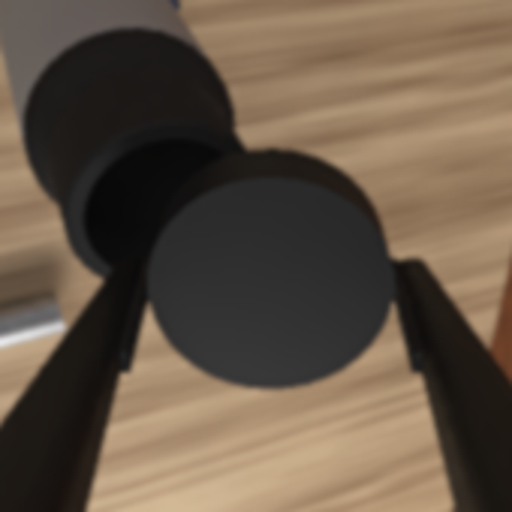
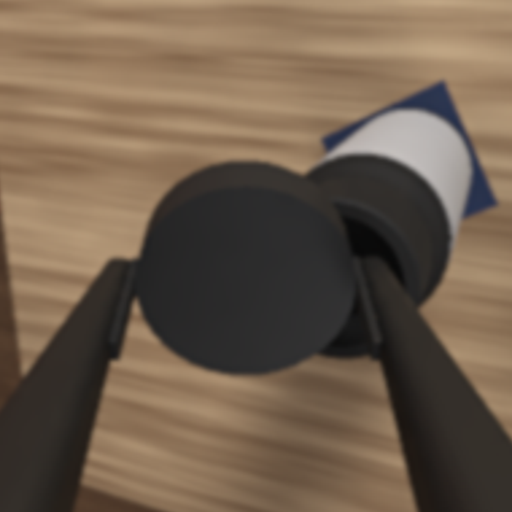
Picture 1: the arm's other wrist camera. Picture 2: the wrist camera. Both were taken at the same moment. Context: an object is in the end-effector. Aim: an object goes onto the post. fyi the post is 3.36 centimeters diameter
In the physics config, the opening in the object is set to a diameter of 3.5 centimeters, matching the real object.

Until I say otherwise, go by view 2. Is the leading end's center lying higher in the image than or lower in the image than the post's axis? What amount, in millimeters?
Higher, 7 mm
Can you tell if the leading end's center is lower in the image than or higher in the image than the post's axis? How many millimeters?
Higher, 7 mm
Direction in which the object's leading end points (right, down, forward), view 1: [0.00, -0.50, 0.87]
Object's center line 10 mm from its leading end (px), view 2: (245, 282)
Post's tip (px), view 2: (333, 282)
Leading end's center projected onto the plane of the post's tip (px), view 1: (254, 226)
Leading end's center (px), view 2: (245, 255)
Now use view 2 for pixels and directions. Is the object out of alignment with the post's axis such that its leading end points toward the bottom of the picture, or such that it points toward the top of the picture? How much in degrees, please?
Up, 10°
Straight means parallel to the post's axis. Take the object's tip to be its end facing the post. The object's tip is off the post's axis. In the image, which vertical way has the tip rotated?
Up
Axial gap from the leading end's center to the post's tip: 8 mm
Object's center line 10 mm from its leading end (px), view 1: (271, 285)
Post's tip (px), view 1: (167, 212)
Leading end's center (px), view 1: (271, 254)
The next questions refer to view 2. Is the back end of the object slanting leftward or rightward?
It slants rightward.
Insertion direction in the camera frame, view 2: [0.33, -0.32, 0.88]
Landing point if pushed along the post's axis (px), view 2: (259, 242)
